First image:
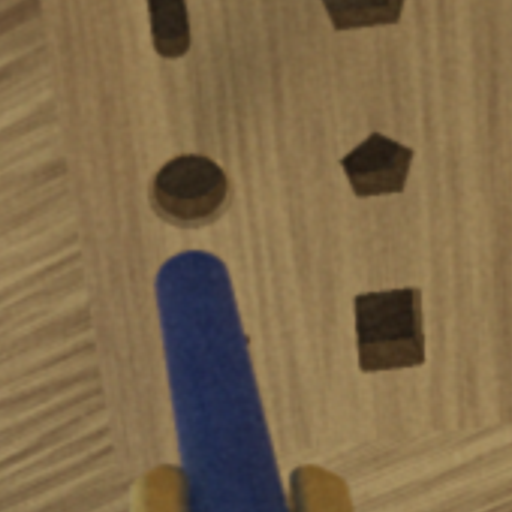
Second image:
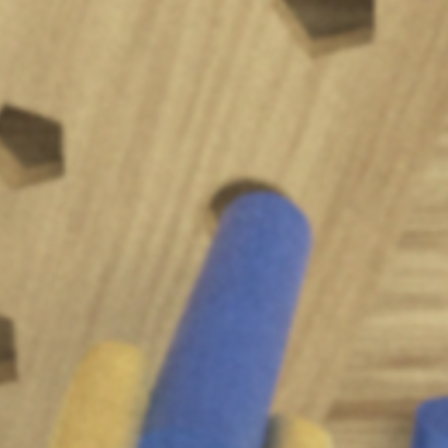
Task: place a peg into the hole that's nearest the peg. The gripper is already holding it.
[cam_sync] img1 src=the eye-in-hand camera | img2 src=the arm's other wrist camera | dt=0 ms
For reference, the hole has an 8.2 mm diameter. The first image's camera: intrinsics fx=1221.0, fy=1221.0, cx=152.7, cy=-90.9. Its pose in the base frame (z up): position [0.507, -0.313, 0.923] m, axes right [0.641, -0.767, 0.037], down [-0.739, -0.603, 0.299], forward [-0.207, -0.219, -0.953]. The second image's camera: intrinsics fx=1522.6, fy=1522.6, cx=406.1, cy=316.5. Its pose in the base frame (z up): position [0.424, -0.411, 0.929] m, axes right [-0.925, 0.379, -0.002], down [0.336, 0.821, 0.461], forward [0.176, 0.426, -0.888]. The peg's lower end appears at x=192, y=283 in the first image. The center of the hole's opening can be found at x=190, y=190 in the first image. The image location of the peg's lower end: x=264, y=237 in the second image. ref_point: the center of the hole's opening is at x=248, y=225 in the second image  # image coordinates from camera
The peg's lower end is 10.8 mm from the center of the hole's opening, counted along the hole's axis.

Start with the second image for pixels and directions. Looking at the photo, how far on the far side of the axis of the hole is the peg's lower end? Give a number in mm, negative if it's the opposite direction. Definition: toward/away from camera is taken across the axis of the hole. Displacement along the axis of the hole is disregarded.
-4.2

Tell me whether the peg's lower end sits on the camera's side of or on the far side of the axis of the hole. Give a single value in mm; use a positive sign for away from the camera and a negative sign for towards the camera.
-4.2

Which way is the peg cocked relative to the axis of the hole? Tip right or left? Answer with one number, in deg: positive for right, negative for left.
3

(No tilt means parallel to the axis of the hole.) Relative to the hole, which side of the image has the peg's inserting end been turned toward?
Right
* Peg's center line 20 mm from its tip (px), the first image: x=219, y=417
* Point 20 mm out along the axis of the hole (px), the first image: x=205, y=300
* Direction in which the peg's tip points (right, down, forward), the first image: [-0.09, -0.30, 0.95]
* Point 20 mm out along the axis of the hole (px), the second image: x=224, y=329
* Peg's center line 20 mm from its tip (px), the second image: x=228, y=348
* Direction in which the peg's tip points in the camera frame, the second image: [0.05, -0.44, 0.90]
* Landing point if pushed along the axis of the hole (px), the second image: x=275, y=187
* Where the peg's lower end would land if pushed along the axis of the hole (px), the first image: x=185, y=226
